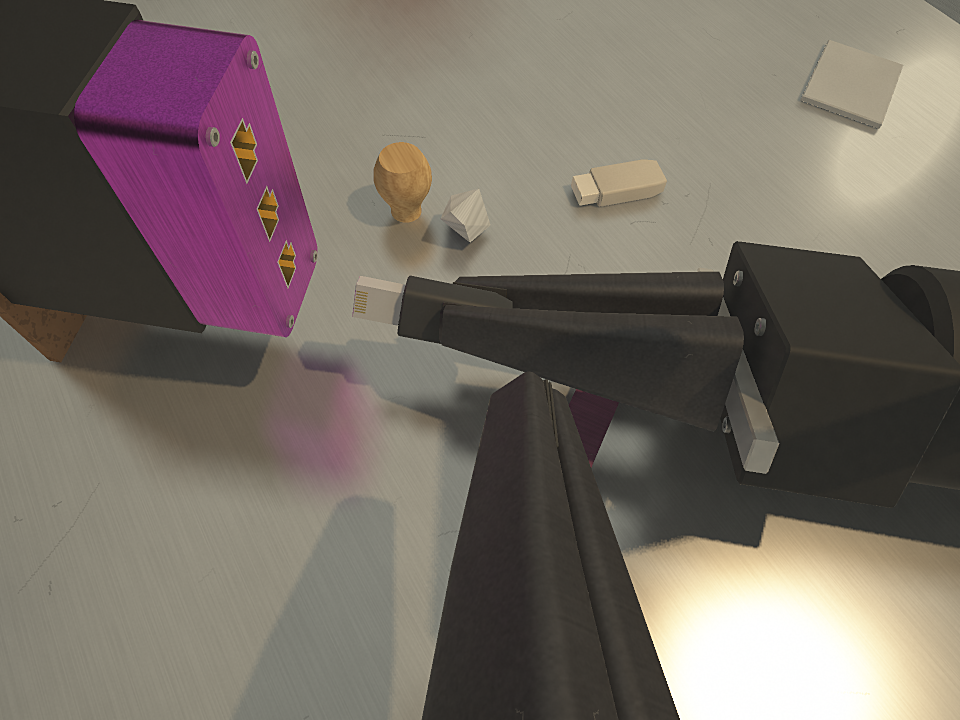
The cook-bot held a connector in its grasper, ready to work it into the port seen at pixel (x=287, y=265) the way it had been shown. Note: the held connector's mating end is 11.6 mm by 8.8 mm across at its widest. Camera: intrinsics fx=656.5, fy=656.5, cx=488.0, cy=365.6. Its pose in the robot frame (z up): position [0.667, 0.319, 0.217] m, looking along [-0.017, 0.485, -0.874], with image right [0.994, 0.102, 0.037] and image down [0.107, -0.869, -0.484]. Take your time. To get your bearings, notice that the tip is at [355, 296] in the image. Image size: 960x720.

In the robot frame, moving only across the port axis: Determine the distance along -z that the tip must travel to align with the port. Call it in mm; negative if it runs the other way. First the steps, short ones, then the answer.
Move toward the bottom of the picture ≈ -6.3 mm, along [-0.05, -0.83, -0.56]
Move to the far side ≈ -10.3 mm, along [0.03, 0.56, -0.83]
z: -6.3 × -0.56 + -10.3 × -0.83 = 12.1 mm
Answer: -12.1
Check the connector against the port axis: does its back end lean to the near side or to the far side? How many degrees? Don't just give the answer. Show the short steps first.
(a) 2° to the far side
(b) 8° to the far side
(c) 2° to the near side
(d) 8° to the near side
If it were straight, the connector would be seen about 75° from end-on
It's seen about 83° from end-on
Its back end leans 83 - 75 = 8° to the far side, so its tip points to the near side
Answer: b
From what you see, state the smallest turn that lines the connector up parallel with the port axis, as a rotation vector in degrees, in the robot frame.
[0, -8, -2]
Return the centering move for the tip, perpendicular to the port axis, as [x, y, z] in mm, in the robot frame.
[0.0, -0.6, 12.1]
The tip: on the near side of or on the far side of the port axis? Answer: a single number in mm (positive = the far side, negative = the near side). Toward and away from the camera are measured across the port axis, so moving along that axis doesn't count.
10.3
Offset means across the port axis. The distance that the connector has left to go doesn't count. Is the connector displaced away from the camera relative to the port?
Yes
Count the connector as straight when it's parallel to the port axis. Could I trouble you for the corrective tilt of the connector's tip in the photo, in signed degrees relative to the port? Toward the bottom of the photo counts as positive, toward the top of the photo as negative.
+2°
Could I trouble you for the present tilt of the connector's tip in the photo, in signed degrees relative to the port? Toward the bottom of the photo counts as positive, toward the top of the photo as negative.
-2°
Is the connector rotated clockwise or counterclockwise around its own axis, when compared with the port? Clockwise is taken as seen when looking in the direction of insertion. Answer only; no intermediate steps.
clockwise
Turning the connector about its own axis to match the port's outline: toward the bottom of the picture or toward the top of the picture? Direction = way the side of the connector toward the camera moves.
down
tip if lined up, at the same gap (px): [349, 274]
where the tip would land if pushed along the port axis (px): [296, 287]
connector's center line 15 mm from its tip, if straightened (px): [402, 303]
